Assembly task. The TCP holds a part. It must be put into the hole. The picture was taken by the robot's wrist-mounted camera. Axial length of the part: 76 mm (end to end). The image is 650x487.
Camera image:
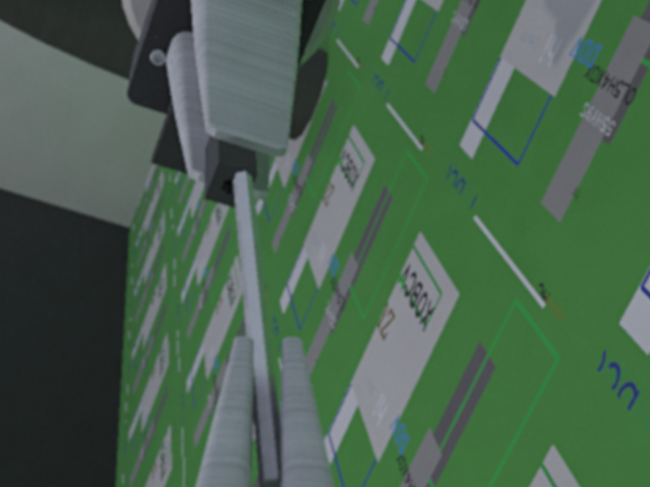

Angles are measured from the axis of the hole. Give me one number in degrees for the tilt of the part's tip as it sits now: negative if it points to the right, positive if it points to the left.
+1.7°
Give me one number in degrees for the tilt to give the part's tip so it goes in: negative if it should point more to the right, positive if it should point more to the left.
-1.7°
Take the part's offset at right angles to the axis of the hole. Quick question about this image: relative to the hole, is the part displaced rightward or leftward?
It's displaced rightward.
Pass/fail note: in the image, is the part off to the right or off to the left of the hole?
Off to the right
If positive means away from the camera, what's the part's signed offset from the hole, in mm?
-14.1 mm
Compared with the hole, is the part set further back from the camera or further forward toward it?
Further forward
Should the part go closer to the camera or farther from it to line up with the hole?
Farther
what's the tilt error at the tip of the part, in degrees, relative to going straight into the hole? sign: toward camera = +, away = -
+1.5°
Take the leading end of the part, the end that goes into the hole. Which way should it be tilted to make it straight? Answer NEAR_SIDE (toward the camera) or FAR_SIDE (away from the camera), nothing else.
FAR_SIDE
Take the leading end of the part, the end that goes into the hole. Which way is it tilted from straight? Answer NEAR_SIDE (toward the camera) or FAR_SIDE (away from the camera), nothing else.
NEAR_SIDE
